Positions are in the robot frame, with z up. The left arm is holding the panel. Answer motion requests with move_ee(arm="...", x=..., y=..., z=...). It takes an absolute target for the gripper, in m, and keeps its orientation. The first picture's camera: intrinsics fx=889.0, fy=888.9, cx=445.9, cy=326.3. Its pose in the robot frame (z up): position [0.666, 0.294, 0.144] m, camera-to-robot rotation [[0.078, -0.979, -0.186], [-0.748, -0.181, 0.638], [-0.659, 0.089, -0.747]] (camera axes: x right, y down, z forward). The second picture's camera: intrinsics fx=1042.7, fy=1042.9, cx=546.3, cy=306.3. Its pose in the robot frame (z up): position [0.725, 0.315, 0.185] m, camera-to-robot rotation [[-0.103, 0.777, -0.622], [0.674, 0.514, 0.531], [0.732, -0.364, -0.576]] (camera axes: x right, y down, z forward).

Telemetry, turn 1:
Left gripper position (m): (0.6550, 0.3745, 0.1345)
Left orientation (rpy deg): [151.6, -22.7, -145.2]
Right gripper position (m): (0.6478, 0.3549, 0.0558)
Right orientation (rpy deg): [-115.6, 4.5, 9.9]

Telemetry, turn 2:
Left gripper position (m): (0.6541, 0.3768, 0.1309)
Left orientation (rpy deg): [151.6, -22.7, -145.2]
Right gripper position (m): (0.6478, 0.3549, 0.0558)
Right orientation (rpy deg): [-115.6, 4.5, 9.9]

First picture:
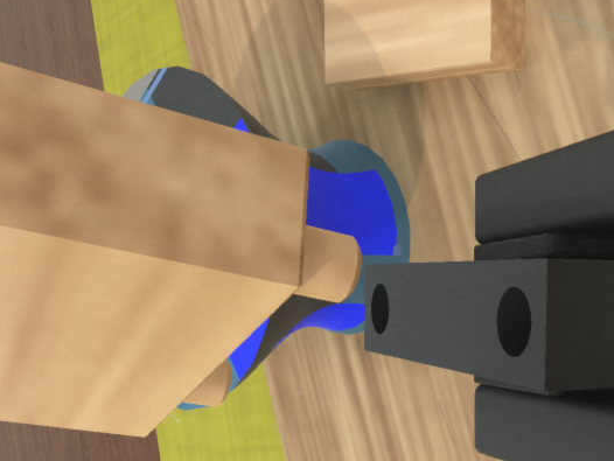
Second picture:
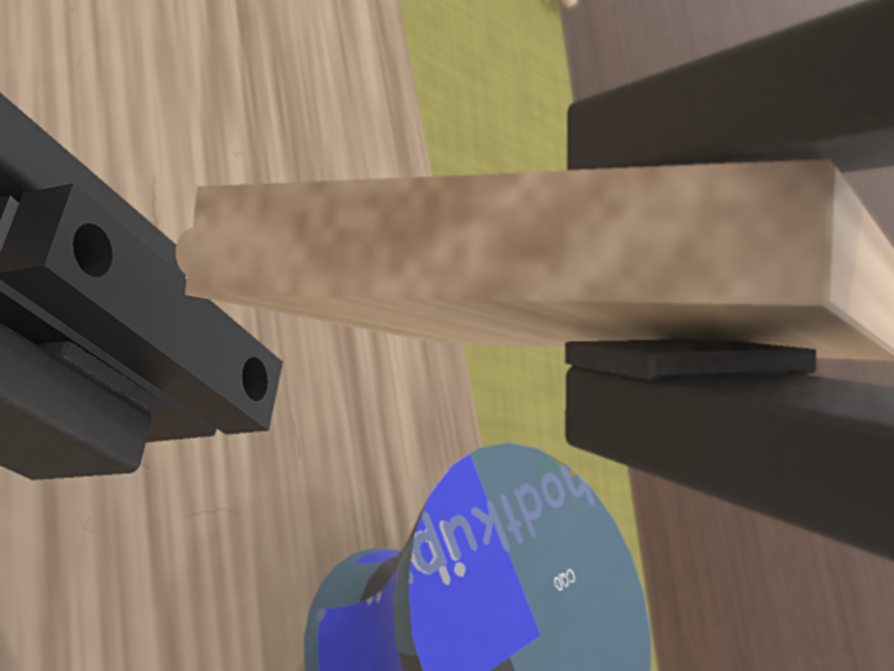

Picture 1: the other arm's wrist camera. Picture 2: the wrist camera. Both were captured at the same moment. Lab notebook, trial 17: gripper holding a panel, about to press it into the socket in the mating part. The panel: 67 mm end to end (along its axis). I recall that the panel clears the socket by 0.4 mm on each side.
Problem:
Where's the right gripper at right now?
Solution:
(0.6478, 0.3549, 0.0558)
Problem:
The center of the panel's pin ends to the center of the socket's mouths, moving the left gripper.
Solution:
move_ee(arm="left", x=0.6555, y=0.3728, z=0.1137)
